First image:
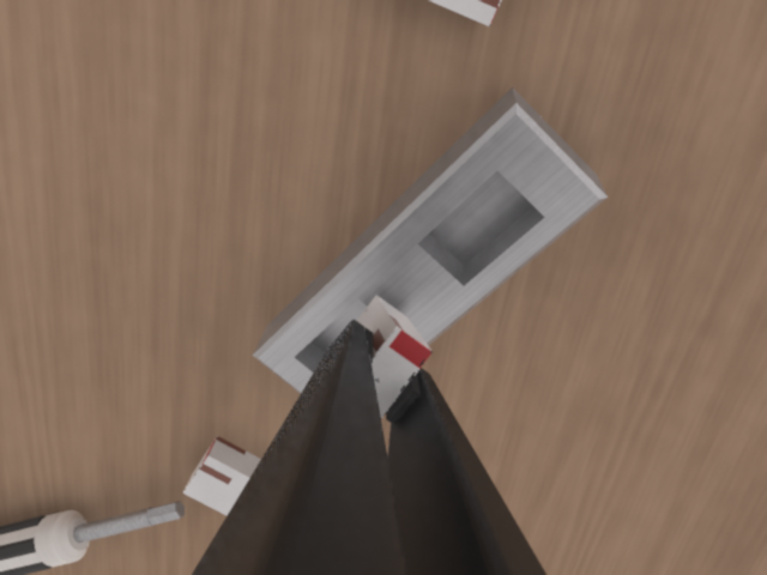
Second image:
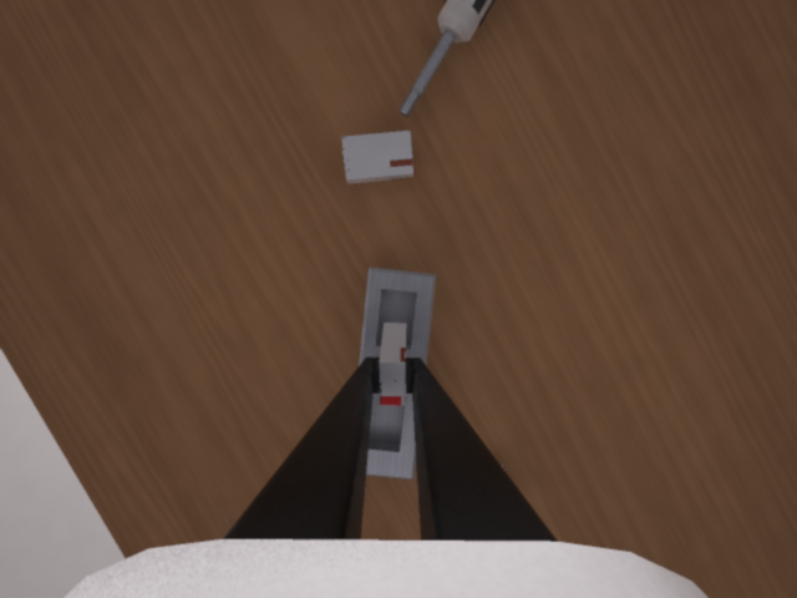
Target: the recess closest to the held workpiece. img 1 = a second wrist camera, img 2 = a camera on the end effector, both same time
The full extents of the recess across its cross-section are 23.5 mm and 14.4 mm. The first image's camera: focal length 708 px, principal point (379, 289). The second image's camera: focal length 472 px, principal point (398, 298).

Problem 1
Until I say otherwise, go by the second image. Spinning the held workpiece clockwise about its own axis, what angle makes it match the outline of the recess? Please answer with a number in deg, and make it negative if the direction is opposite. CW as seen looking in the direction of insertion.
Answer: +5

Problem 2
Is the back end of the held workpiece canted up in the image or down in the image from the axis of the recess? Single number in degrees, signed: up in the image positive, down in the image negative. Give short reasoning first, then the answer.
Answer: Tip at (395, 342)
20 mm back along its center line: (393, 370)
If it were straight, that would be at (394, 350)
The difference has a component of 20.5 px down in the image
At about 2.79 px/mm, that's 20.5 / 2.79 = 7.3 mm
Its back end leans asin(7.3 / 20) = 21° that way, so its tip points up in the image
Answer: -21

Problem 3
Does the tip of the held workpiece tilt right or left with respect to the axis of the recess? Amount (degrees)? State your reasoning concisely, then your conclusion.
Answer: Tip at (395, 342)
20 mm back along its center line: (393, 370)
If it were straight, that would be at (394, 350)
The difference has a component of 1.6 px left
At about 2.81 px/mm, that's 1.6 / 2.81 = 0.6 mm
Its back end leans asin(0.6 / 20) = 2° that way, so its tip points right
Answer: Right, 2°

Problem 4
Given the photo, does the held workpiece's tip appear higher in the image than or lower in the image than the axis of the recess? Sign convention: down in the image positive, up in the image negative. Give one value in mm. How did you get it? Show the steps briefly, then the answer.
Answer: Tip at (395, 342), recess at (396, 319)
Gap along the axis ≈ 5.4 mm
Pushed straight in, it lands at (395, 340)
Its miss has a component of 21.3 px down in the image
Scale that way ≈ 2.44 px/mm
Offset = 21.3 / 2.44 = 8.7 mm
Answer: +8.7
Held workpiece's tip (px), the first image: (367, 336)
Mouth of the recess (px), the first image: (347, 347)
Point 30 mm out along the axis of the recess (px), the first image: (325, 427)
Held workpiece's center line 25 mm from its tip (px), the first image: (383, 370)
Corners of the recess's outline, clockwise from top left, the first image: (293, 357), (357, 298), (403, 337), (338, 393)
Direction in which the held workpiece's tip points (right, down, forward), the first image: [-0.14, -0.20, 0.97]
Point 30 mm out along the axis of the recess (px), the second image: (395, 327)
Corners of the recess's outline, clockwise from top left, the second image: (381, 288), (416, 292), (410, 349), (375, 345)
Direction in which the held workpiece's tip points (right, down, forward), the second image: [0.03, -0.42, 0.91]
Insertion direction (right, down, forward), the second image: [0.00, -0.05, 1.00]
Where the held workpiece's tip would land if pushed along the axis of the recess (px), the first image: (370, 324)

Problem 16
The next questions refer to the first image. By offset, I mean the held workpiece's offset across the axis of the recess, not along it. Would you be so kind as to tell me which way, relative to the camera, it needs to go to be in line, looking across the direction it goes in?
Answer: Away from the camera
